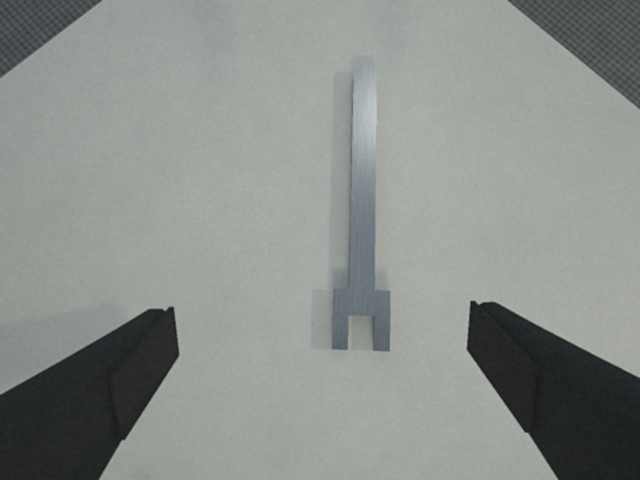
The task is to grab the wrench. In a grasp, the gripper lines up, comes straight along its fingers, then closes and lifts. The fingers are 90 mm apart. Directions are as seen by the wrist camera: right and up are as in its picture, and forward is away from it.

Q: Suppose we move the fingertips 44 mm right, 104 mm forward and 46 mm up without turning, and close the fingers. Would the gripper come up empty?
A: No.

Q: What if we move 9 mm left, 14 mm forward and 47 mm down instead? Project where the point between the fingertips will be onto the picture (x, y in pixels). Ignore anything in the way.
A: (295, 456)

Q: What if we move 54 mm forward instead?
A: (321, 301)

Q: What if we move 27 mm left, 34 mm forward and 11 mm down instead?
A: (253, 337)

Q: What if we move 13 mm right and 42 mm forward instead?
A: (352, 306)
